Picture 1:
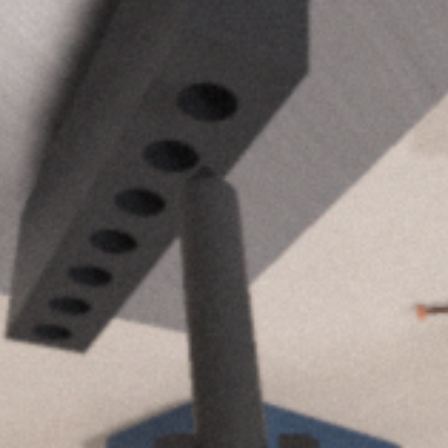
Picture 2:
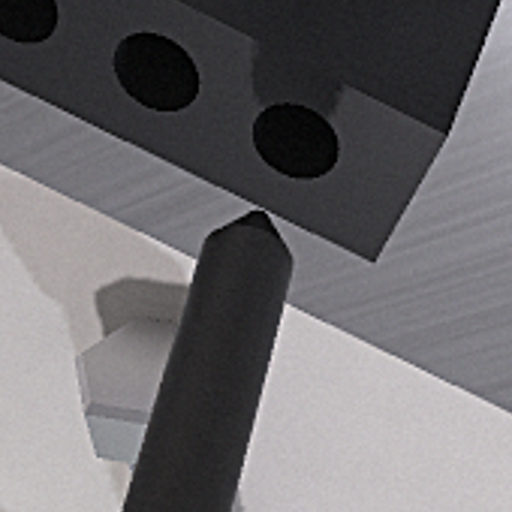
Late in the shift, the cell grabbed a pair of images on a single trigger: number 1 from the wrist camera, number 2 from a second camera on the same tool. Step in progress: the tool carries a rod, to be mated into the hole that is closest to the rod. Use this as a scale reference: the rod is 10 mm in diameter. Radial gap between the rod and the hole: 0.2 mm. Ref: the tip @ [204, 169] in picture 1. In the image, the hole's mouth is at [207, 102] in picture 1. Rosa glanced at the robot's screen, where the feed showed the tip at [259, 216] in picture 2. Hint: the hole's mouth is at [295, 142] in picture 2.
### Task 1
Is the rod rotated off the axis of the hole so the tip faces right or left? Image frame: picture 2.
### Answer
left
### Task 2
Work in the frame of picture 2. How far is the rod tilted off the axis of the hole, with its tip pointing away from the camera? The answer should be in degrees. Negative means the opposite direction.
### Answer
-4
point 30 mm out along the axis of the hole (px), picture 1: [200, 260]
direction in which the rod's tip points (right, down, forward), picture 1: [-0.13, -0.88, 0.46]
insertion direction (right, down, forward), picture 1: [0.00, -0.92, 0.38]
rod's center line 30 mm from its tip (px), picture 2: [196, 442]
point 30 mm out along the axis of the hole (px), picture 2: [207, 320]
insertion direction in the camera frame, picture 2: [0.32, -0.74, 0.59]
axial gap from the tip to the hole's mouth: 13.3 mm
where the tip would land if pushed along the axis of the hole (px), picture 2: [295, 142]
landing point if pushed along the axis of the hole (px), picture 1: [207, 102]
